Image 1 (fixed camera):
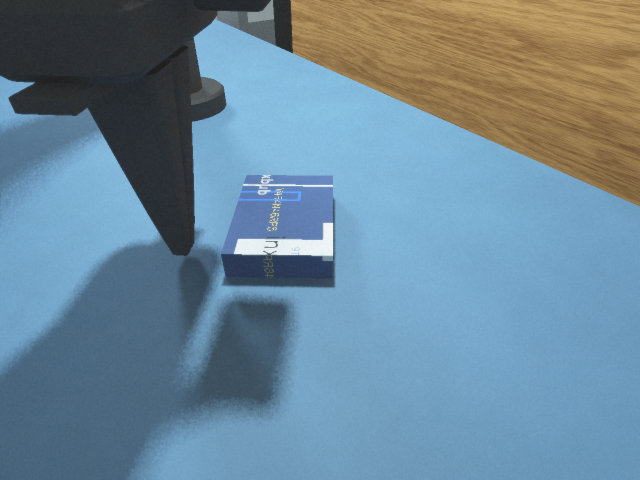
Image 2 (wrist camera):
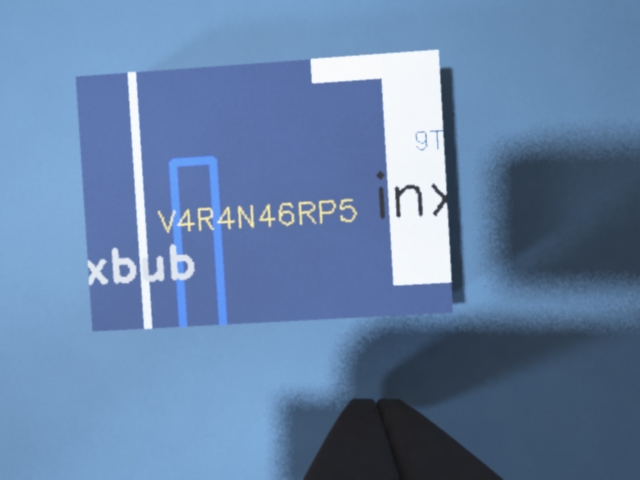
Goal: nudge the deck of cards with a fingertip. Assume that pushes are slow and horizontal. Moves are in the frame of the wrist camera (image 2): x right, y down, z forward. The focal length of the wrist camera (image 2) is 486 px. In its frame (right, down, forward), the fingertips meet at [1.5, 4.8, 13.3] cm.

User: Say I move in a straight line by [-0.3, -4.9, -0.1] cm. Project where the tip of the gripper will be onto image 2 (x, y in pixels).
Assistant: [363, 236]

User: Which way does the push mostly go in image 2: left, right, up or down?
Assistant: up

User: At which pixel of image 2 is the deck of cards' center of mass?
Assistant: [267, 196]

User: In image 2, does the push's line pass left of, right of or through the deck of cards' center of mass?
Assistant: Right of it

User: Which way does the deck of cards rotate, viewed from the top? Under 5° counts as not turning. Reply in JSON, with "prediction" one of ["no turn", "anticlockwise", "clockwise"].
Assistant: {"prediction": "anticlockwise"}
